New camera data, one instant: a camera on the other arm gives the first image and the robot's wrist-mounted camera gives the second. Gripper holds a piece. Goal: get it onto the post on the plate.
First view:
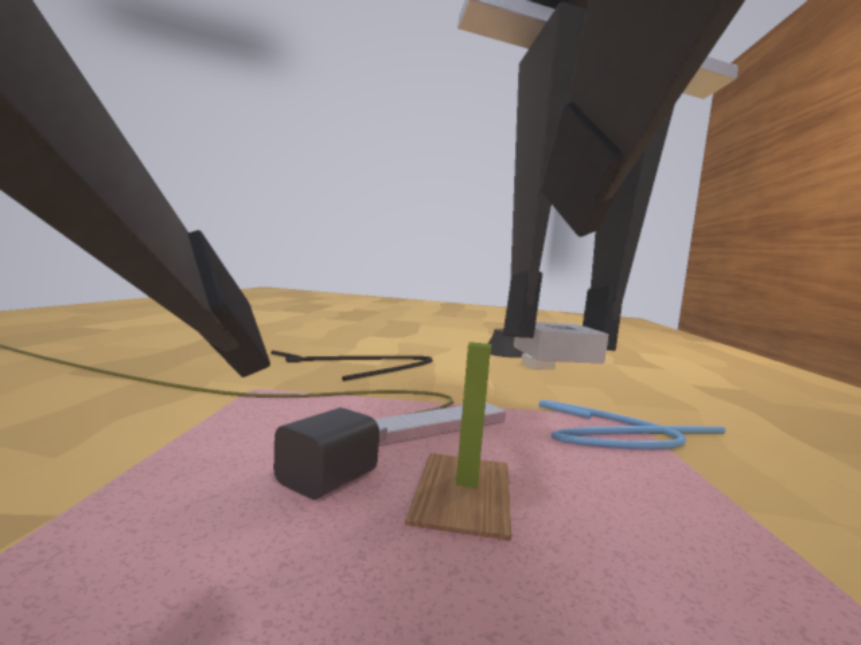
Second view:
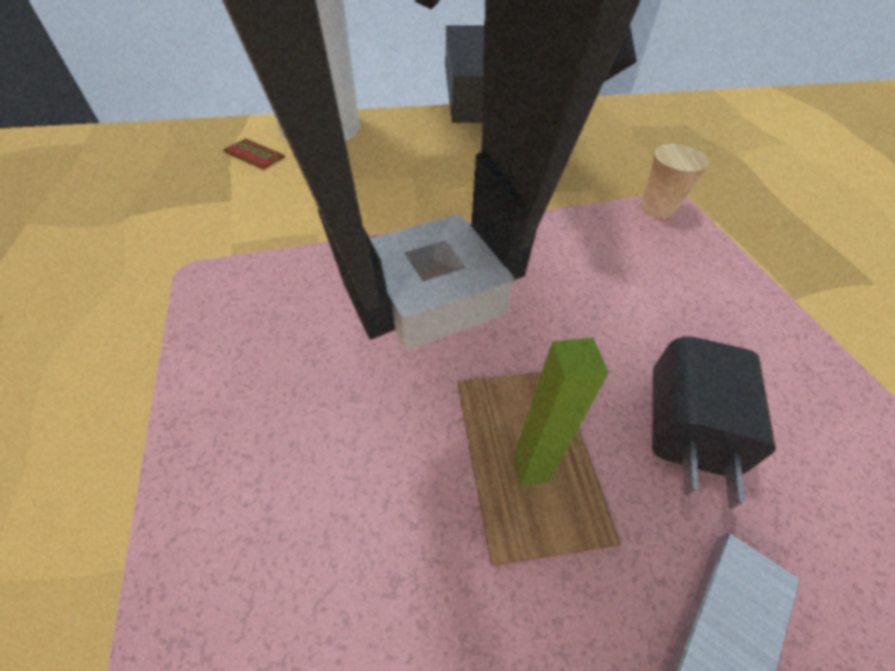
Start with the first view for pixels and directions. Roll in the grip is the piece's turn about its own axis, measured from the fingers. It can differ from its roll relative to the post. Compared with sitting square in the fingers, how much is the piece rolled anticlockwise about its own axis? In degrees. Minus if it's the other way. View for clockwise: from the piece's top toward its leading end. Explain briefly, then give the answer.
Across its leading end, its midline runs from [524, 353] to [587, 356]
Square in the fingers, that would run from [524, 353] to [588, 356]
So it's rolled about 0°
So: 0
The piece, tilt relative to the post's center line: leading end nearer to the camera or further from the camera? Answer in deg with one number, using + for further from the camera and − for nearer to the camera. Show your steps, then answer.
If it were straight, the piece would be seen about 80° from end-on
It's seen about 80° from end-on
Its top leans 80 - 80 = 0°
So: 0
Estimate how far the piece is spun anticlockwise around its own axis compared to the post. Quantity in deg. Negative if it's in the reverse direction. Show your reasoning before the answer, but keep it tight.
Across its leading end, its midline runs from [524, 353] to [587, 356]
Matched to the post, that would run from [522, 351] to [591, 358]
So it's rolled about 18° anticlockwise
So: 18
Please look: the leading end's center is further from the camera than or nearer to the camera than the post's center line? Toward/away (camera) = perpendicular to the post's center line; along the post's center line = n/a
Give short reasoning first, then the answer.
The first view: leading end at [556, 354], post at [479, 344]
The second view: leading end at [434, 294], post at [579, 356]
Let g be the gap along the axis, d the offset away from the first view's camera, and s the offset to the right in the first view
s ≈ 30.6 mm
In the first view it looks -1.1 mm out along the axis: 0.99 g + 0.17 d - 0.01 s = -1.1
In the second view it looks 0.7 mm out along the axis: 0.64 g - 0.64 d - 0.42 s = 0.7
Solving: g = 2.4 mm, d = -18.8 mm
So: Nearer
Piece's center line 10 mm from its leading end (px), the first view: [559, 328]
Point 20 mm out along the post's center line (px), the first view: [484, 298]
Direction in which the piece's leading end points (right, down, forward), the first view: [-0.08, 0.99, 0.14]
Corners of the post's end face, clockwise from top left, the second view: [551, 341], [593, 337], [609, 372], [565, 377]
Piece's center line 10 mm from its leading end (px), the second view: [434, 262]
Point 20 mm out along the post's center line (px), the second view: [607, 292]
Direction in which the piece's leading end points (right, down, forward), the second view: [-0.02, 0.63, 0.77]
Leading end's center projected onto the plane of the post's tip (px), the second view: [434, 301]
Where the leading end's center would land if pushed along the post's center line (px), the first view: [555, 361]
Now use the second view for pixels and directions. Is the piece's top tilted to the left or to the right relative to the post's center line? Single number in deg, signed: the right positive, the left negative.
0
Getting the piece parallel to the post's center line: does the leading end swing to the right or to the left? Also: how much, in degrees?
0 deg
